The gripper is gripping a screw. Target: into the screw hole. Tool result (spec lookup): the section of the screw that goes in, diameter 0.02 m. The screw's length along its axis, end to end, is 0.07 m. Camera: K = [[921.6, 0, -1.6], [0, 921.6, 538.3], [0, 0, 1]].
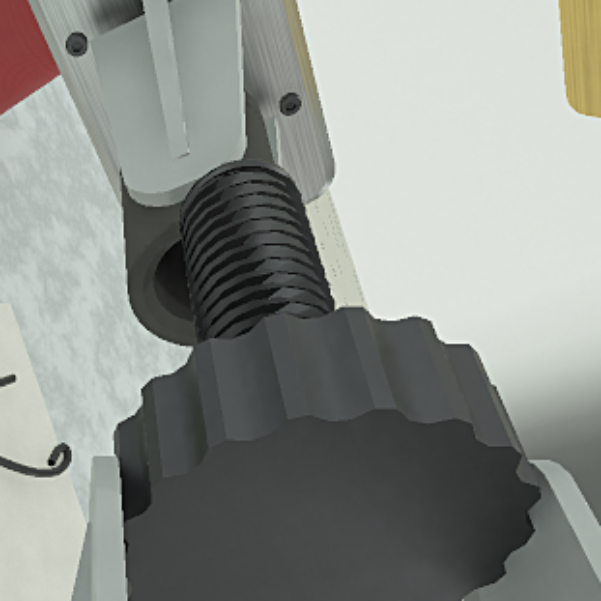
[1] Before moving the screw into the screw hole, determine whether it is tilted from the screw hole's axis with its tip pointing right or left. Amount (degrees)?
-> left, 1°
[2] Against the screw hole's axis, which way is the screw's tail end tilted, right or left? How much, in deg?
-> right, 1°
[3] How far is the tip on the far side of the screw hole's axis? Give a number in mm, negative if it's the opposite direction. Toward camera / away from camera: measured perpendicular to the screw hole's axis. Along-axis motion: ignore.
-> -14.2
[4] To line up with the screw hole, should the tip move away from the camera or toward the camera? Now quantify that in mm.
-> away, 14.2 mm
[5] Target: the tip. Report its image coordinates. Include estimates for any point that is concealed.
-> (238, 211)
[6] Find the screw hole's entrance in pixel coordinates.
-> (212, 284)
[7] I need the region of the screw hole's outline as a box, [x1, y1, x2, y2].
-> [154, 235, 270, 329]
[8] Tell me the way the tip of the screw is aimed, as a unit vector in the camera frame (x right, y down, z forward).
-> [0.02, -0.80, 0.61]
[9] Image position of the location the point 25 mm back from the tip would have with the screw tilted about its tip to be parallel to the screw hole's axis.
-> (257, 308)
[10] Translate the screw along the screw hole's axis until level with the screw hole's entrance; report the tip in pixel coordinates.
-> (237, 207)
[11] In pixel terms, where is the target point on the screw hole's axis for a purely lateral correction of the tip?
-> (212, 288)
